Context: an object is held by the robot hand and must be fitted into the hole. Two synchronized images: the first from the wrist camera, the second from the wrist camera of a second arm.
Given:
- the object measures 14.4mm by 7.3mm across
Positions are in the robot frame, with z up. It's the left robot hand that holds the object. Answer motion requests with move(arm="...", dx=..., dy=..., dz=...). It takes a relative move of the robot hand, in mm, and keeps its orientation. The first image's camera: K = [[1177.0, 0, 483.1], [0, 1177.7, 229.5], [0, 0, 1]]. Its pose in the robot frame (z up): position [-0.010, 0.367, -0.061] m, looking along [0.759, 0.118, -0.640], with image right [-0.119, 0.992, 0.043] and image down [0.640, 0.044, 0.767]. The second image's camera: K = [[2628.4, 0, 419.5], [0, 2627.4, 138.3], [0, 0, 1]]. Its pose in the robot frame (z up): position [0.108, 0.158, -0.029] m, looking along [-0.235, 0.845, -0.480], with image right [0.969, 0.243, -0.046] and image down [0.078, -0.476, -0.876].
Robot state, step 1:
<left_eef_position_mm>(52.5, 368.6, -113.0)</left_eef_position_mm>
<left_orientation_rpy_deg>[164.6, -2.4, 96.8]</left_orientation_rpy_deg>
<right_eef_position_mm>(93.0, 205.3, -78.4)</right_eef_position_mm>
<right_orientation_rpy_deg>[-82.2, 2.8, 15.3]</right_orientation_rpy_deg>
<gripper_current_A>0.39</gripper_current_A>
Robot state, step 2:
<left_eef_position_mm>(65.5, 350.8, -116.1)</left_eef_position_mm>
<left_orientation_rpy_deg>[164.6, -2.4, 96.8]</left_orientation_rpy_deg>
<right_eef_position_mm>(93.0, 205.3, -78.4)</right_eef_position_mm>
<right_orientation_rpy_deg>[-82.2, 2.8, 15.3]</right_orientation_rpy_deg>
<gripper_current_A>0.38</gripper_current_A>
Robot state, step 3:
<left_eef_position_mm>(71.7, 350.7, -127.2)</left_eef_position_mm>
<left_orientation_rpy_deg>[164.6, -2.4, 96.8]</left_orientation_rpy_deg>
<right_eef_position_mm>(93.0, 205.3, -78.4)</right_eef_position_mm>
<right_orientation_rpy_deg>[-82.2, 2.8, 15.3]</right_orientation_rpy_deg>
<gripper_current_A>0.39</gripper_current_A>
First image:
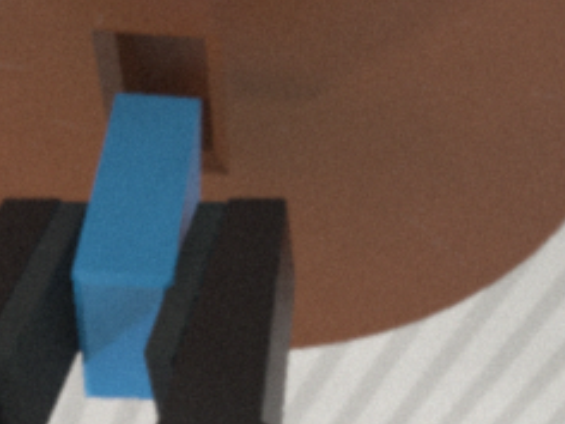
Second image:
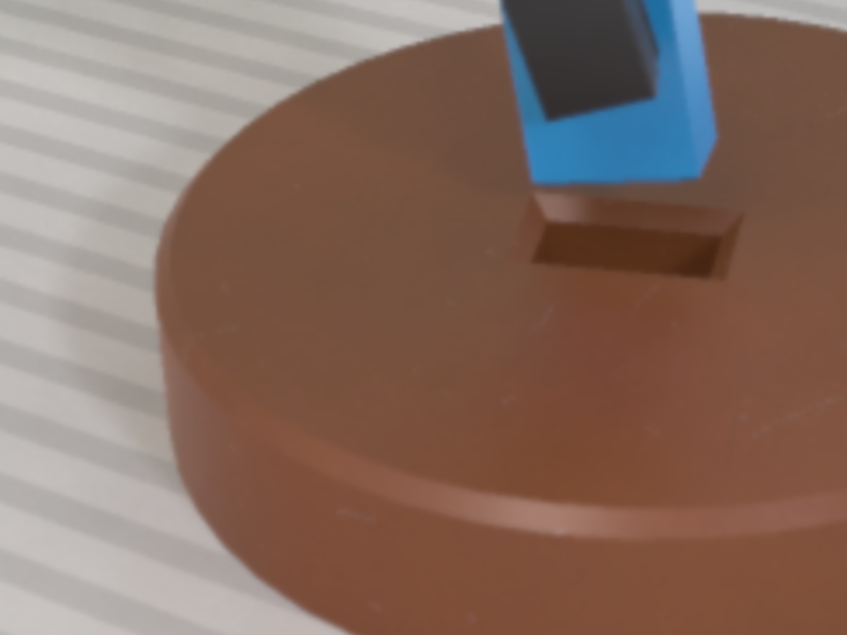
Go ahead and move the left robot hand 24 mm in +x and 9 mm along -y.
move(arm="left", dx=24.0, dy=-9.0, dz=0.0)

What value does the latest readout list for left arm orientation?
[164.6, -2.4, 96.8]

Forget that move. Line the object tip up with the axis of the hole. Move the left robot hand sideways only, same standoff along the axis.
move(arm="left", dx=0.0, dy=-0.5, dz=0.0)
